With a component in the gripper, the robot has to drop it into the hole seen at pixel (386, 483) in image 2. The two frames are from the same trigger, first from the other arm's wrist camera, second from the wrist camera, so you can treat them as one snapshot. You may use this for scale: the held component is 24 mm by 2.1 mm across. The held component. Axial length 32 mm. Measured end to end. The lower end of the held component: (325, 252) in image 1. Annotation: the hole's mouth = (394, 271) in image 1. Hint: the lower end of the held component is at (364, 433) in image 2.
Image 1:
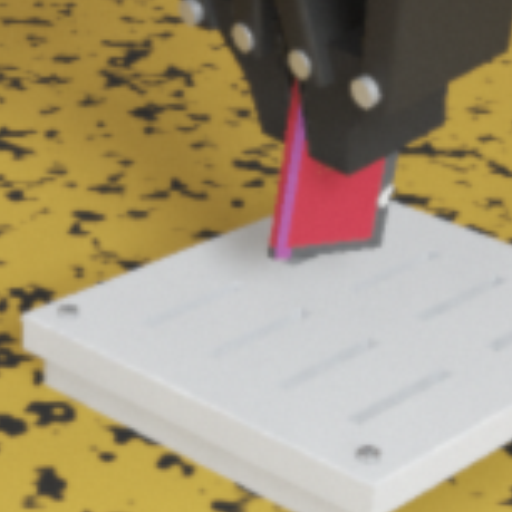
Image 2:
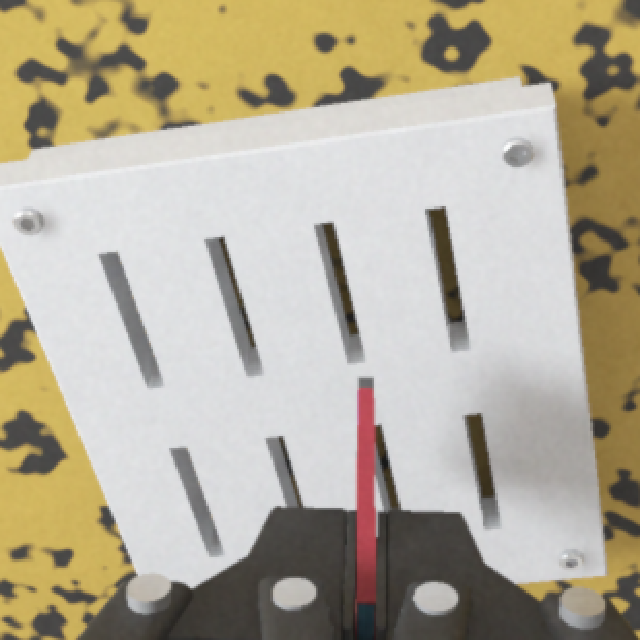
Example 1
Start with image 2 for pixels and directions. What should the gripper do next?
Swing the component's back end 7° nearer to the camera, pivoting on its leading end. Roll it 11° anticlockwise, as seen from its back end. Shift the component 3.3 mm to the right and 20.0 mm further from the camera. Then guide it straight in.

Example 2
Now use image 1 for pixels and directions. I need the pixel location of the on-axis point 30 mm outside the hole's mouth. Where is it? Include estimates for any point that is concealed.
(411, 112)

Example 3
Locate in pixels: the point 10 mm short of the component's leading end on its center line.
(334, 196)

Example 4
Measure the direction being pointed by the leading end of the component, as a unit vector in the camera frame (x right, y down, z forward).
[-0.13, 0.90, 0.42]

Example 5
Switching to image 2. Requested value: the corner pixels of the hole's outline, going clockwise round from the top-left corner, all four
(362, 426), (381, 424), (408, 537), (390, 539)

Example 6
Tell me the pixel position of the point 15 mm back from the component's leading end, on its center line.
(364, 529)

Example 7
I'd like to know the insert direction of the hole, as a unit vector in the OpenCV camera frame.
[0.03, -0.51, 0.86]

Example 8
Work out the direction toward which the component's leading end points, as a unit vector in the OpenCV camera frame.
[0.01, -0.62, 0.79]

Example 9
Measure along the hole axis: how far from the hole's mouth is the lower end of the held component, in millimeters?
9.6 mm

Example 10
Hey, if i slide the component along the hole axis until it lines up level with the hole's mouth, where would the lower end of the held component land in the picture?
(366, 385)

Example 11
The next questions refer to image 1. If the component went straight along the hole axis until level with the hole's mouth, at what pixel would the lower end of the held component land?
(320, 302)

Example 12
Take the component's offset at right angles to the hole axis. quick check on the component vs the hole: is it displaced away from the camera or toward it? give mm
toward the camera, 16.0 mm

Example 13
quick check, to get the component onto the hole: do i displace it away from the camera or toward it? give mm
away from the camera, 16.0 mm

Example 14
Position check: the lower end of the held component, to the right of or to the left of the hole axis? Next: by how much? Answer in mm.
12.4 mm left
